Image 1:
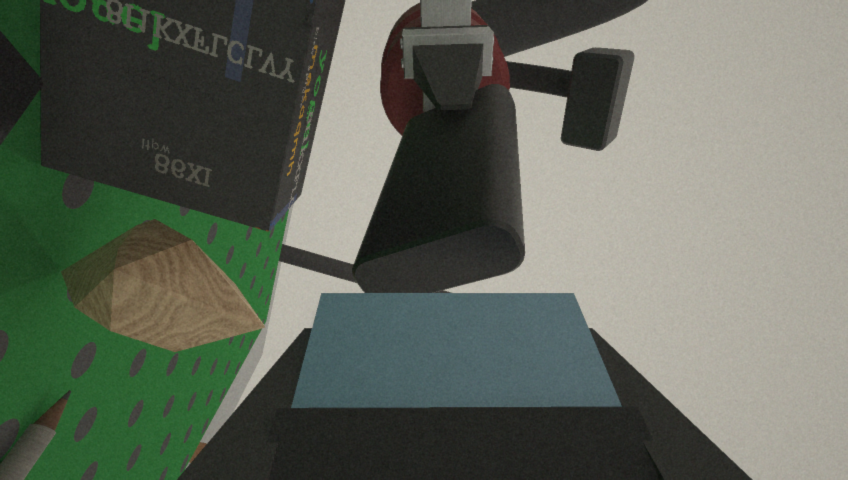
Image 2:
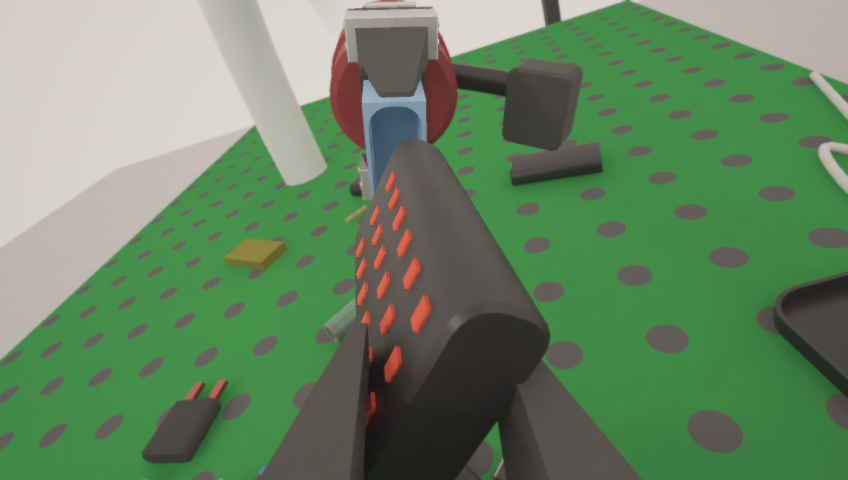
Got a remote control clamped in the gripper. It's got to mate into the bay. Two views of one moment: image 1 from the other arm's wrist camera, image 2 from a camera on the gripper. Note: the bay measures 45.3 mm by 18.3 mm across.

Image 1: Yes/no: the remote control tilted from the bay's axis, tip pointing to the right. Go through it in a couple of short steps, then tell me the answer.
Tip at (433, 268)
50 mm back along its center line: (451, 166)
If it were straight, that would be at (429, 174)
The difference has a component of 22.0 px to the right
At about 3.01 px/mm, that's 22.0 / 3.01 = 7.3 mm
Its tail end leans asin(7.3 / 50) = 8° that way, so its tip points to the left
Final answer: No
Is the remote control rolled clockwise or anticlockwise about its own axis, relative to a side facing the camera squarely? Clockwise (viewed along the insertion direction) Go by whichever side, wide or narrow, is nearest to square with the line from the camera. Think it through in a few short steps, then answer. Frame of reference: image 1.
Across its tip, its midline runs from (361, 288) to (516, 244)
Square to the camera, that would run from (348, 253) to (519, 282)
So it's rolled about 33° clockwise
Final answer: Clockwise
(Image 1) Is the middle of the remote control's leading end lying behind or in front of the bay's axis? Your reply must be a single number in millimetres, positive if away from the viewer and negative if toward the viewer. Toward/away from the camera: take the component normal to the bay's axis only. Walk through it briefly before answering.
Image 1: tip at (433, 268), bay at (445, 331)
Image 2: tip at (398, 203), bay at (397, 167)
Let g be the gap along the axis, d the offset away from image 1's camera, and s the offset to the right in image 1
s ≈ -1.9 mm
In image 1 it looks 15.4 mm out along the axis: 0.73 g - 0.68 d - 0.01 s = 15.4
In image 2 it looks -0.6 mm across the axis (right is positive): -1.0 d + 0.09 s = -0.6
Solving: g = 21.5 mm, d = 0.4 mm
Final answer: 0.4
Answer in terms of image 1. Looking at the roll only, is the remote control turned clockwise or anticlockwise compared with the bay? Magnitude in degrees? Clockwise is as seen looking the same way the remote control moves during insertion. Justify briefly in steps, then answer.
Across its tip, its midline runs from (361, 288) to (516, 244)
Matched to the bay, that would run from (349, 260) to (521, 276)
So it's rolled about 27° clockwise
Final answer: Clockwise, 27°
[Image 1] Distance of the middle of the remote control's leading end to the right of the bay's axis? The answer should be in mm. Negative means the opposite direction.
-1.9
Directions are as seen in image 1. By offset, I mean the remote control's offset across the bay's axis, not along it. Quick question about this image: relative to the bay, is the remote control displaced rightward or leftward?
It's displaced leftward.
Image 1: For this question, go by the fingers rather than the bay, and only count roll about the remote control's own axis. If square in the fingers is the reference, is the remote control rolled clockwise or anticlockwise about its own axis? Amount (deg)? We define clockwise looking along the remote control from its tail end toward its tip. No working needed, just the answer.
Clockwise, 24°
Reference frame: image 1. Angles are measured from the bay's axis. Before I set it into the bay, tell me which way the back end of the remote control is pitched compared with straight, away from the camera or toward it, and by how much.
Toward the camera by 3°
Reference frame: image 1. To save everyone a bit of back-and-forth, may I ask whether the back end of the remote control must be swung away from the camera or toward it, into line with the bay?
Away
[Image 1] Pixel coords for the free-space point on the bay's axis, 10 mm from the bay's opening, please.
(443, 298)
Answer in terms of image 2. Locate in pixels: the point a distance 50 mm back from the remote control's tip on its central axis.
(418, 289)
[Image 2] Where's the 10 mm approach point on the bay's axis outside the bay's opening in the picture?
(398, 181)
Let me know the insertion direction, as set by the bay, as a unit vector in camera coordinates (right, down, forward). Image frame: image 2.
[-0.08, -0.59, 0.80]
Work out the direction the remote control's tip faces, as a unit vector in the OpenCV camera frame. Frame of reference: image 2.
[-0.15, -0.46, 0.87]
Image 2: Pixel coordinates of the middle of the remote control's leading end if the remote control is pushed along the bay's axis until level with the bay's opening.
(396, 172)
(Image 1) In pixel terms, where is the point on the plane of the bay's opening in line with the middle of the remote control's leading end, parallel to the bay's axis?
(436, 333)
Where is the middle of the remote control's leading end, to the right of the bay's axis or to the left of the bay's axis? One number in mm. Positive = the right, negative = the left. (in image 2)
-0.6
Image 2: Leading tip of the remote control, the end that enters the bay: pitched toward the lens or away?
Away
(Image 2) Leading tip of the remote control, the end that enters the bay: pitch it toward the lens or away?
Toward the lens
